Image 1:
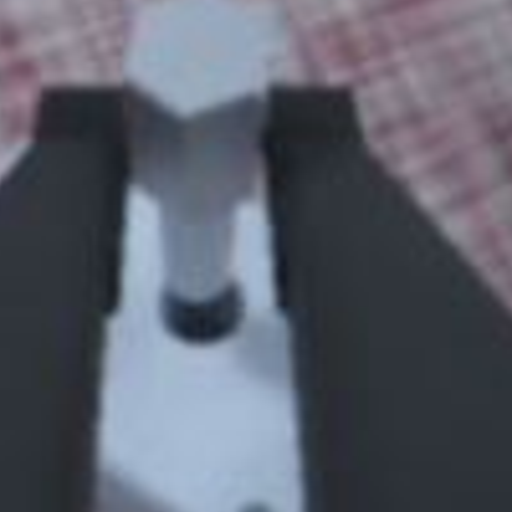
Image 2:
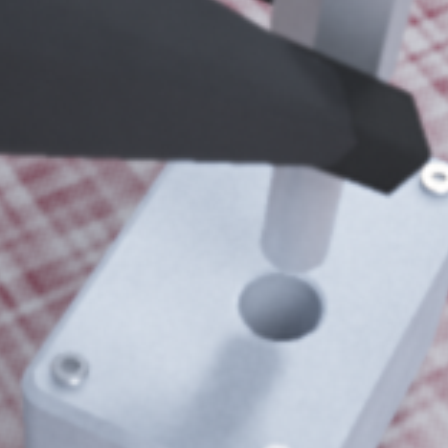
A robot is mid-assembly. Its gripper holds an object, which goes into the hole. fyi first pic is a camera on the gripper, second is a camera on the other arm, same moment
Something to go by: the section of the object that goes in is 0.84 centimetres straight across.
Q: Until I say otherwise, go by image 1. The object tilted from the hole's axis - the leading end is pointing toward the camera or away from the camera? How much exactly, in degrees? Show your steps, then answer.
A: If it were straight, the object would be seen about 21° from end-on
It's seen about 21° from end-on
Its rear end leans 21 - 21 = 0°
Final answer: 0°
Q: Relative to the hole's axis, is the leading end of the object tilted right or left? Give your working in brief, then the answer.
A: Leading end at [197, 267]
50 mm back along its center line: [196, 65]
If it were straight, that would be at [174, 65]
The difference has a component of 21.8 px right
At about 11.52 px/mm, that's 21.8 / 11.52 = 1.9 mm
Its rear end leans asin(1.9 / 50) = 2° that way, so its leading end points left
Final answer: left
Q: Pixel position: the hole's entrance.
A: [201, 304]
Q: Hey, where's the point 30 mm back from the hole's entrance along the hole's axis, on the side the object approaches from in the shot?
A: [190, 212]
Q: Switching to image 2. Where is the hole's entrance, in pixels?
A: [280, 304]
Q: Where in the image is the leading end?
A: [294, 245]
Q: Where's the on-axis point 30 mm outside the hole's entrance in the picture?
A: [308, 142]
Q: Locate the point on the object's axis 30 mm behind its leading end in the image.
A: [328, 73]
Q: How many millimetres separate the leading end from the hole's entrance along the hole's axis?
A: 11.7 mm
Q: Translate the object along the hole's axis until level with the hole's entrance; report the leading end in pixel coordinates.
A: [284, 303]
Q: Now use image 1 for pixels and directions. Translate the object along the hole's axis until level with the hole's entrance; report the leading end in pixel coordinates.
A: [201, 300]
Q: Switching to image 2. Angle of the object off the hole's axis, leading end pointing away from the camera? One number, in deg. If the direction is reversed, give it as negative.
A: 2
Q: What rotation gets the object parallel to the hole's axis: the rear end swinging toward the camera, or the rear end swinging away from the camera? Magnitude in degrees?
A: away, 2°
